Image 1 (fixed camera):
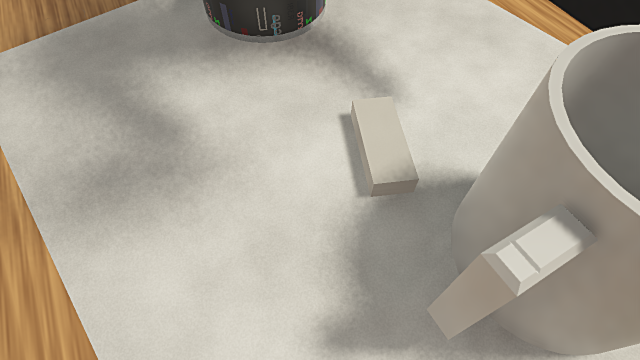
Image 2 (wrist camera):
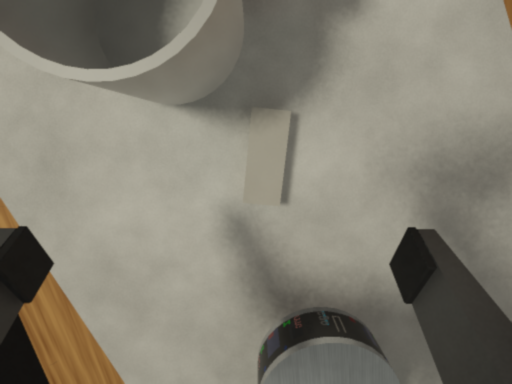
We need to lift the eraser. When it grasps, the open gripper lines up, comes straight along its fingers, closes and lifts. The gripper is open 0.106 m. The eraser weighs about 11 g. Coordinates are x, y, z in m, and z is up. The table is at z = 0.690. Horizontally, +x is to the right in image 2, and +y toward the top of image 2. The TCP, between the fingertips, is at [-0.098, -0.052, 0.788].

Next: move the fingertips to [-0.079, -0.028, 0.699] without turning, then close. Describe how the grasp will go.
It's held firmly, and lifts cleanly.

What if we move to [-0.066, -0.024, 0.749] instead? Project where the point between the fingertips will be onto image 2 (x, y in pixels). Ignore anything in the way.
[307, 144]

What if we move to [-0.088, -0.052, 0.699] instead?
[253, 188]

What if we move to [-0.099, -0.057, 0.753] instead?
[226, 224]
